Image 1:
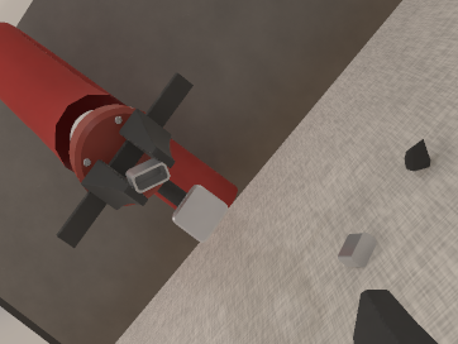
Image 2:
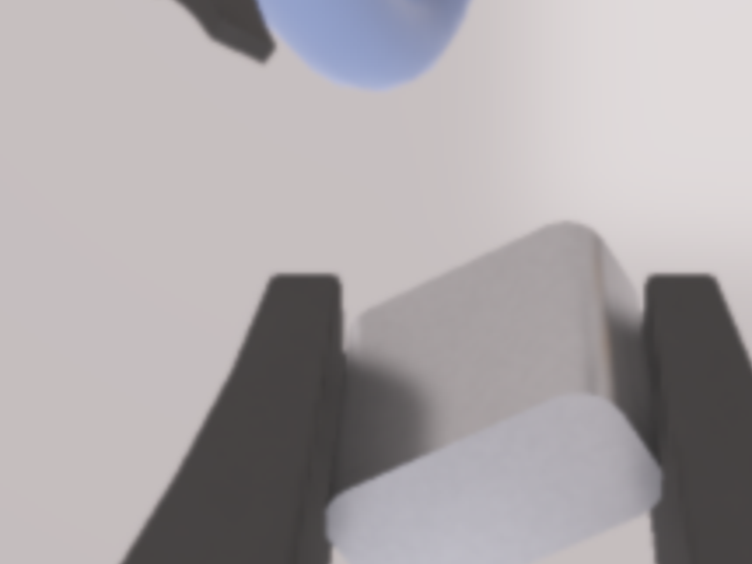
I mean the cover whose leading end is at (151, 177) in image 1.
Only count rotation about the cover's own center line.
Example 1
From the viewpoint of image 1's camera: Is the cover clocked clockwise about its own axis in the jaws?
yes

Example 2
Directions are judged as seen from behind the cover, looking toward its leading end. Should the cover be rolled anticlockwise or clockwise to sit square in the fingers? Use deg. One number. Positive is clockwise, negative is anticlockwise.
29.7

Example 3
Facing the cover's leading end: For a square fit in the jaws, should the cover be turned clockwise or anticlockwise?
anticlockwise
